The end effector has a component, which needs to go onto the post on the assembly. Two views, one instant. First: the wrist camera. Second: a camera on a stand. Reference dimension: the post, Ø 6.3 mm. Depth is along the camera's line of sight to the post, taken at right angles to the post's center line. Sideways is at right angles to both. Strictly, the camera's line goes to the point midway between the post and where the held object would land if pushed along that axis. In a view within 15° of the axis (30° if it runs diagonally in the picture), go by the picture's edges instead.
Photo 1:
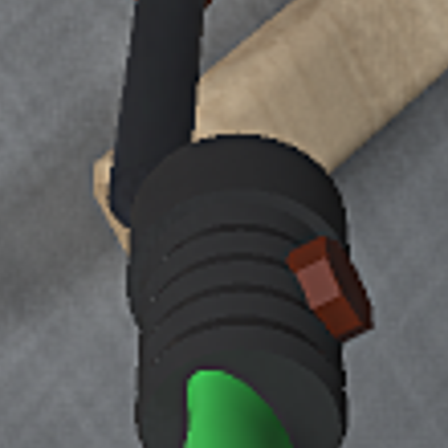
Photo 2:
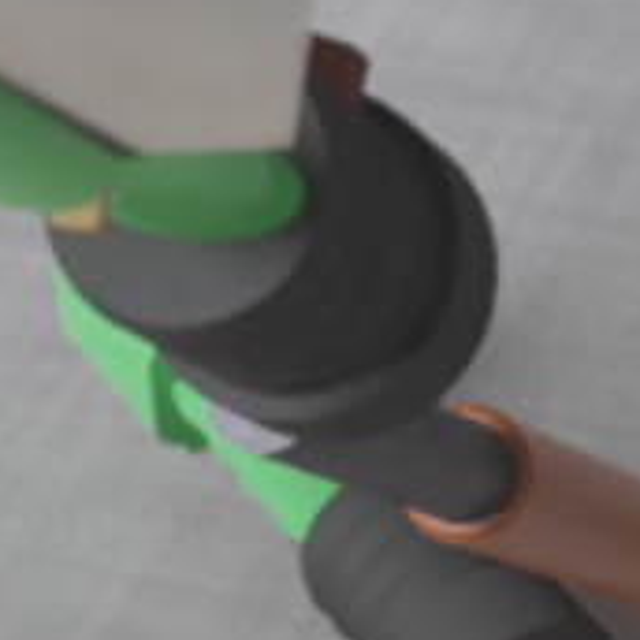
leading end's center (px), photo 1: (238, 226)
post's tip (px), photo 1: (147, 198)
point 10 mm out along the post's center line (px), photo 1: (139, 270)
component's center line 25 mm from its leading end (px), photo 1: (241, 431)
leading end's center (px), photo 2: (337, 278)
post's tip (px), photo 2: (260, 391)
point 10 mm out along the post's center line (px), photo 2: (195, 365)
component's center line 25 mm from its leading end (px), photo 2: (183, 178)
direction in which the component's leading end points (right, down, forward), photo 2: [0.25, 0.16, 0.95]
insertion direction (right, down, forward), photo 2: [0.28, 0.13, 0.95]
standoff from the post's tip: 3.2 mm
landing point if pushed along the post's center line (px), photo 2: (356, 288)
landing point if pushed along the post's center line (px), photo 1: (239, 203)

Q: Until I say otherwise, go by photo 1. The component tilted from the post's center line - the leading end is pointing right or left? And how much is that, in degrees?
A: left, 2 degrees

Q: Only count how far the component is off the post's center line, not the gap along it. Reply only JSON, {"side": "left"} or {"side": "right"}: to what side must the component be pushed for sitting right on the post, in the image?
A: {"side": "left"}

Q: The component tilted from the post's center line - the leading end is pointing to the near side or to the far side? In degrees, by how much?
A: 0 degrees

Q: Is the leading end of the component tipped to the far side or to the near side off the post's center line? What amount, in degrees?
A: 0 degrees

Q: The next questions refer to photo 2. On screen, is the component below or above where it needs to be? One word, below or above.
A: above
